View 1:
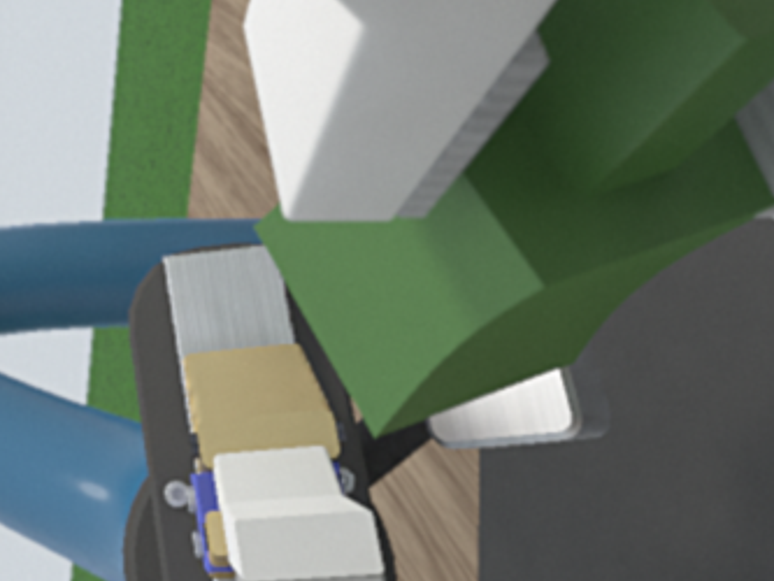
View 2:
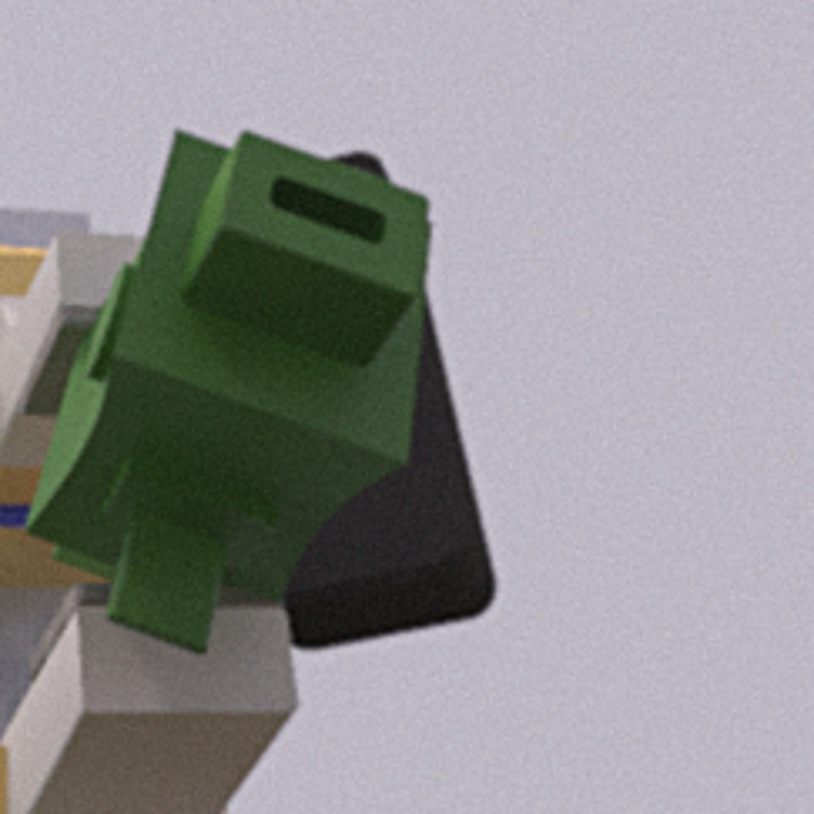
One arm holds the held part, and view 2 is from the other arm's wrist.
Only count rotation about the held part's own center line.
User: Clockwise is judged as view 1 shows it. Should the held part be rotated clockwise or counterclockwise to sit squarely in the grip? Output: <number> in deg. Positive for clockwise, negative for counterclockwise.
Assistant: 19
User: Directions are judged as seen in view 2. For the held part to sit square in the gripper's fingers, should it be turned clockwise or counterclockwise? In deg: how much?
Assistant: 19° counterclockwise
